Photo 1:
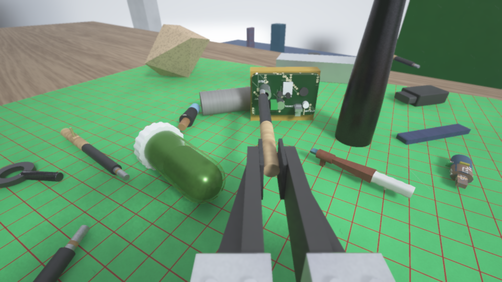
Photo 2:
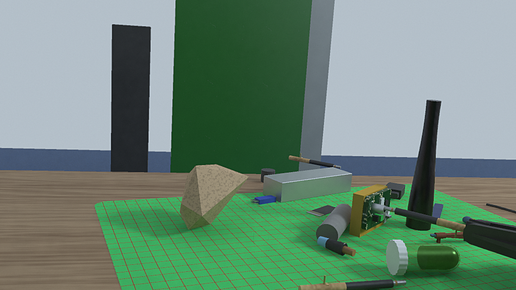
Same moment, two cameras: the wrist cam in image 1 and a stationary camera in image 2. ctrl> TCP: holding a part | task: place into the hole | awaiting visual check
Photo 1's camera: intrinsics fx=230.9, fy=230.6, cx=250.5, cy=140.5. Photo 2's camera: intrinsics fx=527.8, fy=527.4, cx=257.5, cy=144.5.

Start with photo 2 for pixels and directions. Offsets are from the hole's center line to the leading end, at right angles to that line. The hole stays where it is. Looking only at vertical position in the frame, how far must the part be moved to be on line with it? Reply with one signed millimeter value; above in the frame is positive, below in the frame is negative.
-2 mm

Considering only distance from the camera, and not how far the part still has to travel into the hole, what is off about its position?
It is too close to the camera

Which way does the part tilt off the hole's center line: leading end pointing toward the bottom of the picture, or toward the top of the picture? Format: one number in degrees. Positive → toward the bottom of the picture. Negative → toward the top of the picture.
0

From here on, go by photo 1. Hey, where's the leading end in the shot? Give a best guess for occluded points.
[262, 91]

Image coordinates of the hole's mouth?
[265, 95]

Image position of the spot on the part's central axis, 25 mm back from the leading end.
[263, 104]

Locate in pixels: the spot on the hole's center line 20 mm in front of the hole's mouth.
[267, 105]

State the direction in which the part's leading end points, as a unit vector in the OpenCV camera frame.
[0.00, -0.54, 0.84]

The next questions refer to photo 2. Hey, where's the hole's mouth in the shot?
[384, 210]

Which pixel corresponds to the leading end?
[384, 207]

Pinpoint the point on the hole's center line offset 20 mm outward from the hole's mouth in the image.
[403, 214]

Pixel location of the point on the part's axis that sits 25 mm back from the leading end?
[407, 213]

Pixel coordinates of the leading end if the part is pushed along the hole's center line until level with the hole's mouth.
[384, 207]

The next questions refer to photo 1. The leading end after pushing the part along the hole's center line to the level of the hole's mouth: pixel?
[262, 91]

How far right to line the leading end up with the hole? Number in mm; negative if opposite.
2

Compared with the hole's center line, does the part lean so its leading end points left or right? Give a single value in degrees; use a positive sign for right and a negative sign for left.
0
